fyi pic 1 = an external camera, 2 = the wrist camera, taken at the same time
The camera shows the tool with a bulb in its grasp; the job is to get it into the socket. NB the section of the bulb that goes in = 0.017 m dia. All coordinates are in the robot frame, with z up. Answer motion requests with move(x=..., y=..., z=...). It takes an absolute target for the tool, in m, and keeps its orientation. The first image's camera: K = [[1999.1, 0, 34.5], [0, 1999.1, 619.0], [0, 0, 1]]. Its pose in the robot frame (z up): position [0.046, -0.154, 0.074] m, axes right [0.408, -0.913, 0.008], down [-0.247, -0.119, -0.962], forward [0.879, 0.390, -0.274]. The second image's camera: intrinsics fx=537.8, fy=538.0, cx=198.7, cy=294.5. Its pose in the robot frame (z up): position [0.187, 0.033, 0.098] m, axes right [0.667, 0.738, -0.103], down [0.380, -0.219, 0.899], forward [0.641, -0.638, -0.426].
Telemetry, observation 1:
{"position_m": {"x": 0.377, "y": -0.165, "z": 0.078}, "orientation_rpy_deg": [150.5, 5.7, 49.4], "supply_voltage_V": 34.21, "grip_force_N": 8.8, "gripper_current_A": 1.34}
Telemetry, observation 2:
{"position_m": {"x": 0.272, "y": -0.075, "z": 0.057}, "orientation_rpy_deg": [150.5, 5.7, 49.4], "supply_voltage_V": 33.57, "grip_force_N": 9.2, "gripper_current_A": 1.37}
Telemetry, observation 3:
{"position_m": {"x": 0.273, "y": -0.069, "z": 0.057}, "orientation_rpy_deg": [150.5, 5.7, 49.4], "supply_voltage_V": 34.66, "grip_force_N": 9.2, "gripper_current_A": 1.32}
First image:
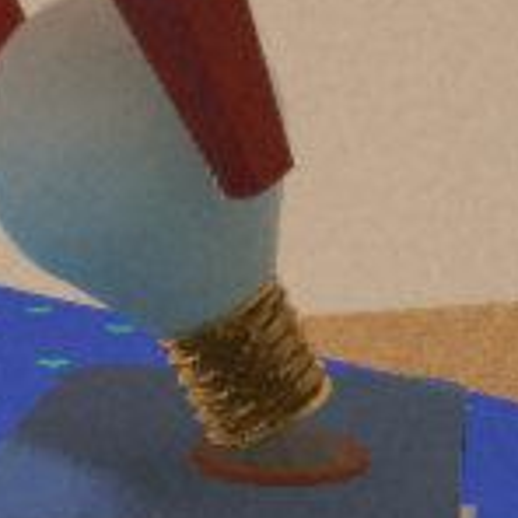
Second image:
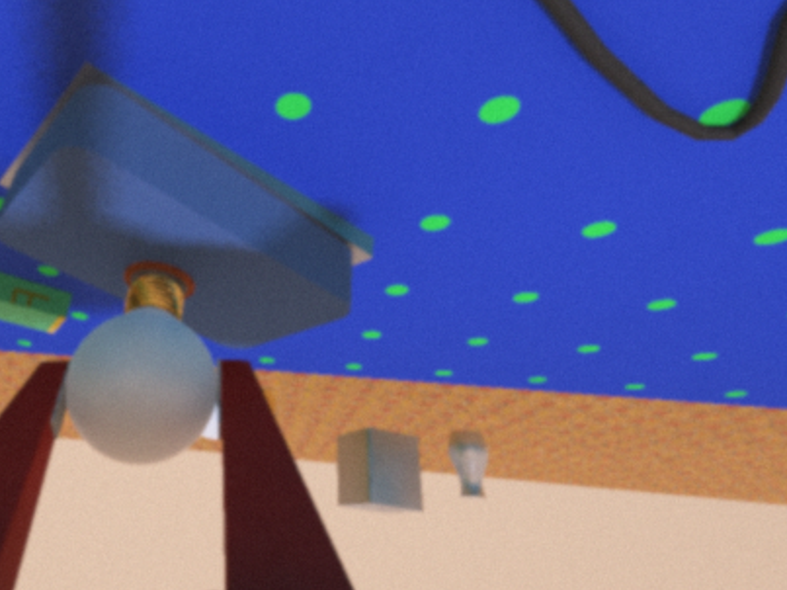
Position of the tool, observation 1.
{"x": 0.377, "y": -0.165, "z": 0.078}
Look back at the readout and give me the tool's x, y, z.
{"x": 0.273, "y": -0.069, "z": 0.057}
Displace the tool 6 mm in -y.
move(x=0.273, y=-0.075, z=0.057)
